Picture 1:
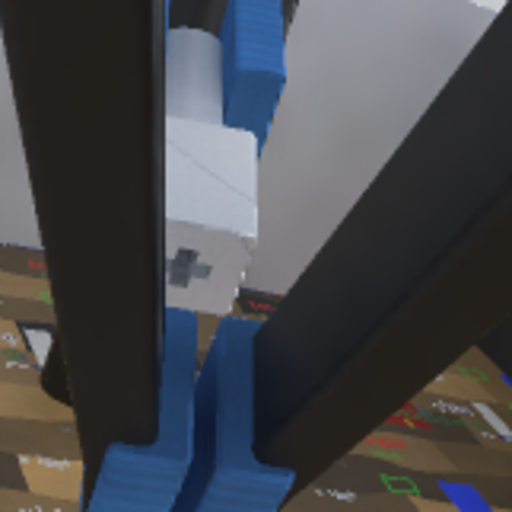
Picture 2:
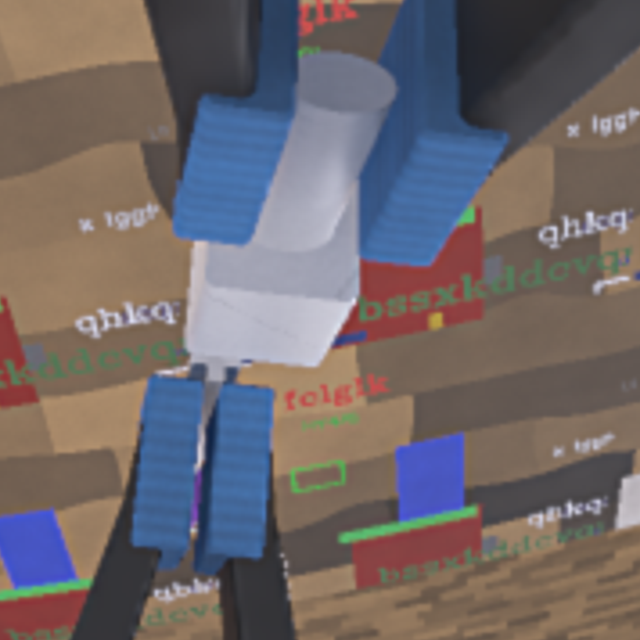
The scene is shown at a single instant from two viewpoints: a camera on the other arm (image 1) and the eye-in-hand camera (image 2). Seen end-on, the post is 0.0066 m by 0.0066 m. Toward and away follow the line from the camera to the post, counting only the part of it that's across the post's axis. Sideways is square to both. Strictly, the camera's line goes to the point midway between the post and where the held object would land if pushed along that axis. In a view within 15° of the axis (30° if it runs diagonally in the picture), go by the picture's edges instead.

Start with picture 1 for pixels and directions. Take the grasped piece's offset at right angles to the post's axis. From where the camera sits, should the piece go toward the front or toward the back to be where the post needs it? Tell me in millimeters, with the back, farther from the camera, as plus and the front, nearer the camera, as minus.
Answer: +1 mm
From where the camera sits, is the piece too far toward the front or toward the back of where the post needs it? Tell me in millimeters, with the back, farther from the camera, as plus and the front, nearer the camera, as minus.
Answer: -1 mm
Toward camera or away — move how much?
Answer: 1 mm away from the camera.
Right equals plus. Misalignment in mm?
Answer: 2 mm
